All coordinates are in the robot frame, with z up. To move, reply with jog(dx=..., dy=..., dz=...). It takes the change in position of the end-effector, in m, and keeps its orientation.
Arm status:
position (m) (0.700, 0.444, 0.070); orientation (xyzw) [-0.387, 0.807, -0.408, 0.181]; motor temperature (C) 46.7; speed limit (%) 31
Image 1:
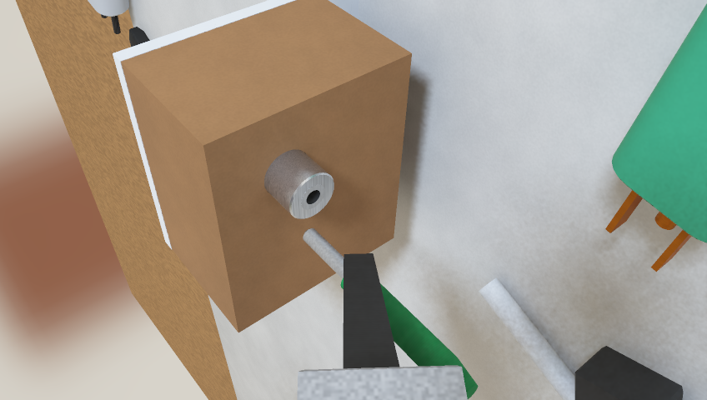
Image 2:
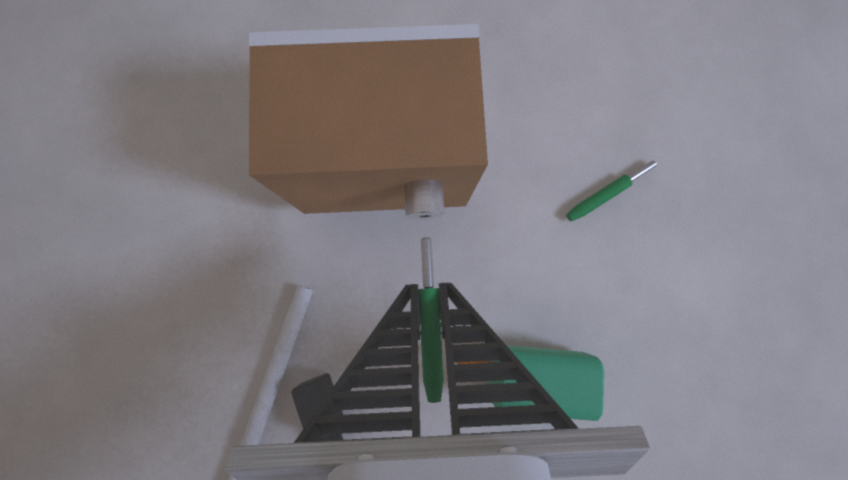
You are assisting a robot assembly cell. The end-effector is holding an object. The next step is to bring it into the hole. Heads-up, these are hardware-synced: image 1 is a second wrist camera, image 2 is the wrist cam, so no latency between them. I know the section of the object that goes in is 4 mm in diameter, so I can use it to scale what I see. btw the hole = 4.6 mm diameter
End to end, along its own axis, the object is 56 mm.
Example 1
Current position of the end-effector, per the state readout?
(0.700, 0.444, 0.070)
